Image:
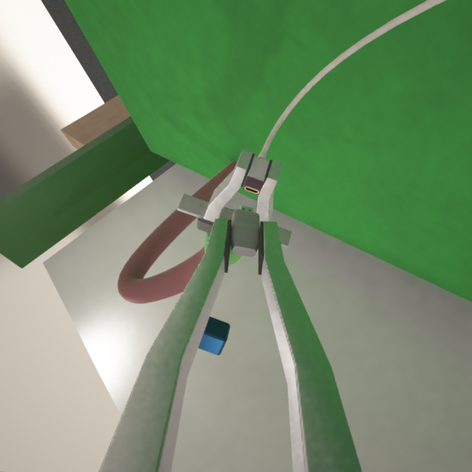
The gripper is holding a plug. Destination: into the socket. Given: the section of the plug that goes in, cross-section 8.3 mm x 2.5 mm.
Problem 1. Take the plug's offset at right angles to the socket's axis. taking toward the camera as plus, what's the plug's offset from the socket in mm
+12.5 mm
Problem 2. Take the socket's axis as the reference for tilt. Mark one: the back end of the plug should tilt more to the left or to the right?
left
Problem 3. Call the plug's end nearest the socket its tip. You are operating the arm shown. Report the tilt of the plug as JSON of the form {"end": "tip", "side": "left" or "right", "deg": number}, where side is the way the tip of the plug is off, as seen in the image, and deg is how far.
{"end": "tip", "side": "left", "deg": 8}
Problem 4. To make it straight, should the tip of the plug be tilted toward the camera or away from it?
The tip should be tilted 20° toward the camera.
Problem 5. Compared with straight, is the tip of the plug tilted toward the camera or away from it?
The tip is tilted 20° away from the camera.
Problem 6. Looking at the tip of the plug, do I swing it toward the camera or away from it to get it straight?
Toward
